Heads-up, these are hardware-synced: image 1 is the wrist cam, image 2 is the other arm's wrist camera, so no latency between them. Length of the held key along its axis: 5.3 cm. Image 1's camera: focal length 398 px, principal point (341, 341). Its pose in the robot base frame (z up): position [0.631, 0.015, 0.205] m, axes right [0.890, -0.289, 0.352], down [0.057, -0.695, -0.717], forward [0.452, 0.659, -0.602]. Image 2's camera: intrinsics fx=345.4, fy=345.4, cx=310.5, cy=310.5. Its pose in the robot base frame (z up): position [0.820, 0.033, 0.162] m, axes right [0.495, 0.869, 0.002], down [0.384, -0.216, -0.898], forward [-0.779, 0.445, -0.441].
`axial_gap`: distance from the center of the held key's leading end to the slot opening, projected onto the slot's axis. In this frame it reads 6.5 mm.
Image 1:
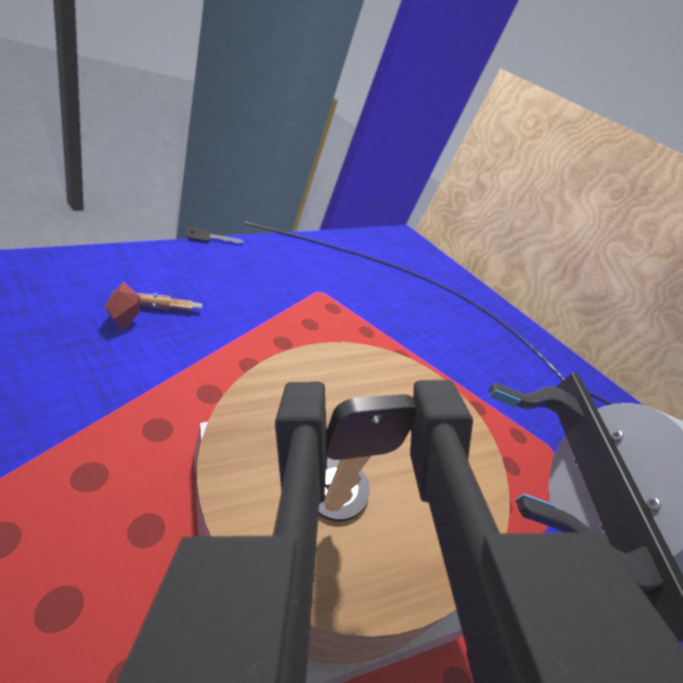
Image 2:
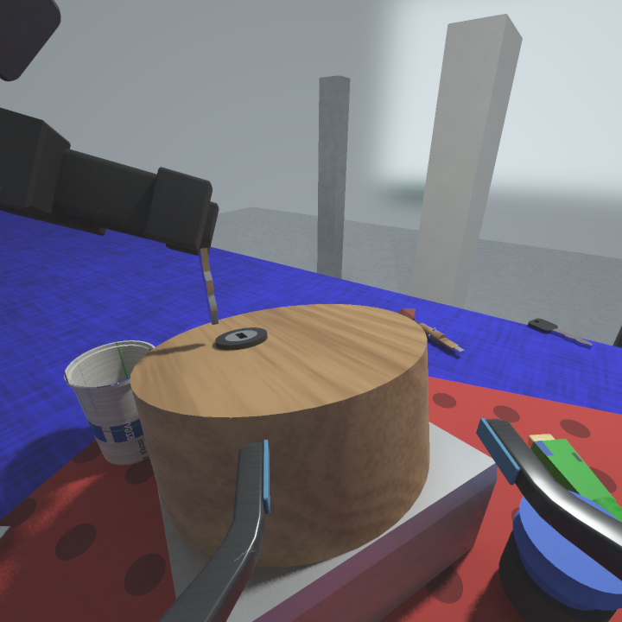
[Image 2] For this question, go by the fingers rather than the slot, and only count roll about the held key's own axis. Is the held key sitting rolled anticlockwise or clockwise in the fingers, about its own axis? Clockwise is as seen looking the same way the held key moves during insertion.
Anticlockwise

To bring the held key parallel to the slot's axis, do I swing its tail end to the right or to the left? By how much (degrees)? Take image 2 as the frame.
Left, 1 deg

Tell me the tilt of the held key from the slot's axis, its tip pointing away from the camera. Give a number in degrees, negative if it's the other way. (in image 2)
+4

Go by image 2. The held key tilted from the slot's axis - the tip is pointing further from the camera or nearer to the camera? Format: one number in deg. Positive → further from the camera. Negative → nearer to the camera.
+4

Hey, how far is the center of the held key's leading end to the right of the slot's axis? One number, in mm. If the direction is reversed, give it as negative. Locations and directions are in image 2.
-9.8

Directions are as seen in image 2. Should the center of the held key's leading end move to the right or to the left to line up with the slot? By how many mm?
Right, 9.8 mm
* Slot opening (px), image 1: (338, 486)
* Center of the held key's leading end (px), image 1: (334, 506)
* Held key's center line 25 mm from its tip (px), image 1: (353, 465)
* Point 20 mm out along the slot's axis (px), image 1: (347, 456)
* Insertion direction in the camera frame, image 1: [-0.14, 0.71, 0.69]
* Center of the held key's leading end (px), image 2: (214, 323)
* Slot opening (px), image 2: (241, 335)
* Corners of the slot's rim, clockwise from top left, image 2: (234, 334), (242, 332), (248, 337), (240, 339)
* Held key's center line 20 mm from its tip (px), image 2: (207, 277)
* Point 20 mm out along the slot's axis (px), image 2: (233, 290)
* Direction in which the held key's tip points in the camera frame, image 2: [0.07, 0.95, 0.32]
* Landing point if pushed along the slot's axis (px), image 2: (217, 338)
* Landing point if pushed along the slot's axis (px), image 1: (331, 515)

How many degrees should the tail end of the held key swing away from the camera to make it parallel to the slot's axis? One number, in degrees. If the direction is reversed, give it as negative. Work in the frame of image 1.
-2

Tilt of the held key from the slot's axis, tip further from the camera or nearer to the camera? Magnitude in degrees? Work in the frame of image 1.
Nearer, 2 deg
